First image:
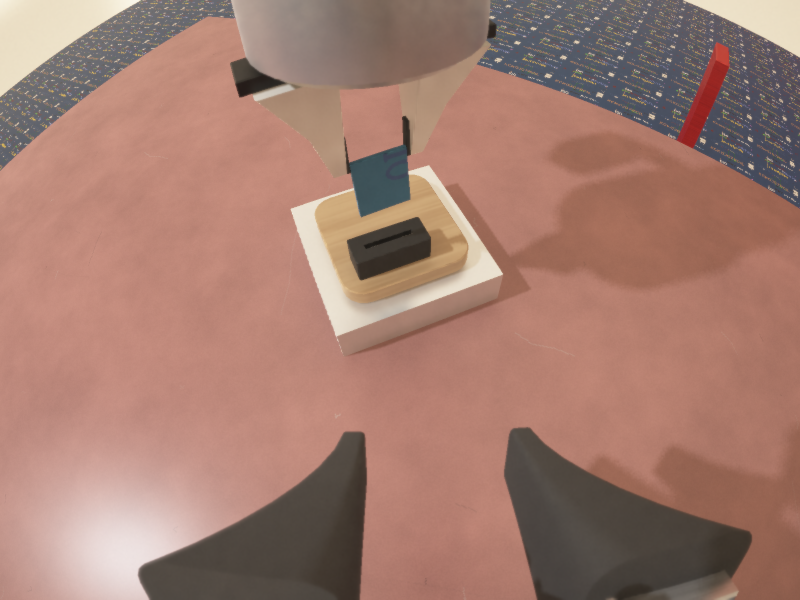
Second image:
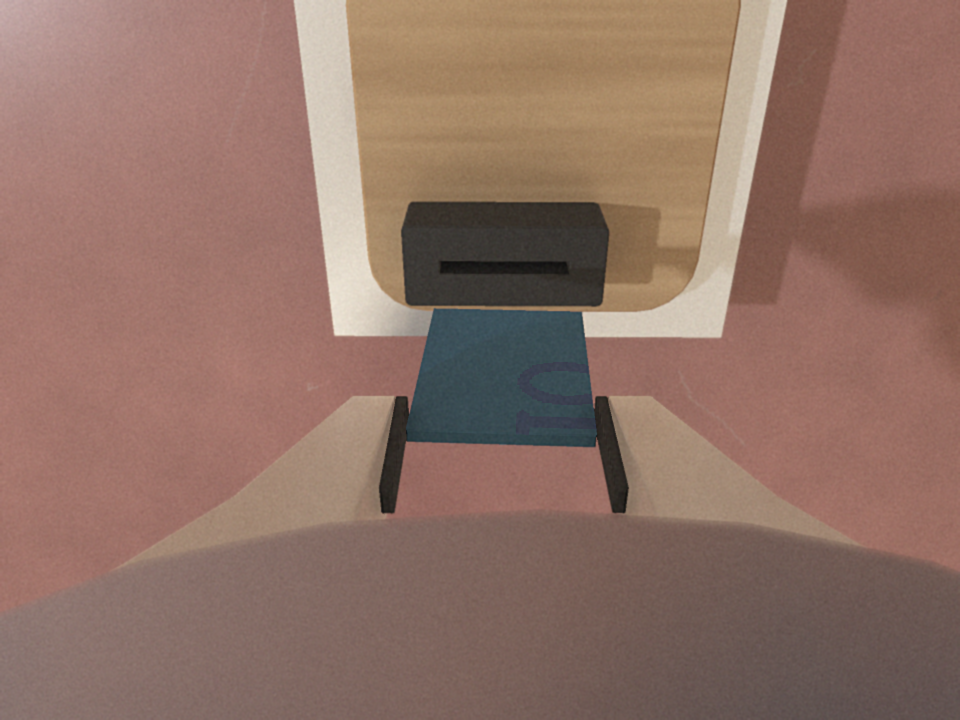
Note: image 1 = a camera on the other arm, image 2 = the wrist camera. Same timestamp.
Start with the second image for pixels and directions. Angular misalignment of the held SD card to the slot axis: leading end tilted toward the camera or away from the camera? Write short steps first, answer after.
If it were straight, the held SD card would be seen about 27° from end-on
It's seen about 29° from end-on
Its rear end leans 29 - 27 = 2° away from the camera, so its leading end points toward the camera
Answer: Toward
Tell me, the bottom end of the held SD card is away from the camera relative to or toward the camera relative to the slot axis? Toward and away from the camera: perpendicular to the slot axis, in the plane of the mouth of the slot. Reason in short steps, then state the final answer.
The second image: leading end at x=507, y=314, slot at x=504, y=268
The first image: leading end at x=385, y=207, slot at x=388, y=238
Let g be the gap along the axis, d the offset away from the second image's camera, and s the offset to the right in the second image
s ≈ 0.1 mm
In the second image it looks 7.6 mm out along the axis: 0.4 g + 0.92 d = 7.6
In the first image it looks 14.4 mm out along the axis: 0.65 g - 0.71 d + 0.27 s = 14.4
Solving: g = 21.1 mm, d = -0.9 mm
Answer: Toward
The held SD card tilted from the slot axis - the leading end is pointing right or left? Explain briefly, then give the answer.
Leading end at x=507, y=314
30 mm back along its center line: x=501, y=429
If it were straight, that would be at x=512, y=423
The difference has a component of 11.6 px left
At about 7.82 px/mm, that's 11.6 / 7.82 = 1.5 mm
Its rear end leans asin(1.5 / 30) = 3° that way, so its leading end points right
Answer: Right
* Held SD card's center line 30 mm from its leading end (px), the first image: x=378, y=158
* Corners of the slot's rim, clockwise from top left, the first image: x=363, y=245, x=410, y=229, x=413, y=232, x=365, y=248
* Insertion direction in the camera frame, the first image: [0.04, 0.53, 0.85]
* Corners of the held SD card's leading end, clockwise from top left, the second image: x=433, y=307, x=582, y=310, x=581, y=322, x=434, y=318
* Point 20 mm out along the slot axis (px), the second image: x=506, y=317
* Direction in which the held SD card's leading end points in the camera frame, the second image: [0.05, -0.55, 0.83]
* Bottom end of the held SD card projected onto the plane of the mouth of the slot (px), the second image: x=505, y=263
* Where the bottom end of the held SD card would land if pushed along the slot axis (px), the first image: x=388, y=237
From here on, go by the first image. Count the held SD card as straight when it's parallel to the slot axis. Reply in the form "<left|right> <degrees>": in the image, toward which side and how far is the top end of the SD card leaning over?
left 2
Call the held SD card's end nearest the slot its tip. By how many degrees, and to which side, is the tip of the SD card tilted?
2° to the right
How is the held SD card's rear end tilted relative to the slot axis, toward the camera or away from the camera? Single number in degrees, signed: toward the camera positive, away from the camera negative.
3
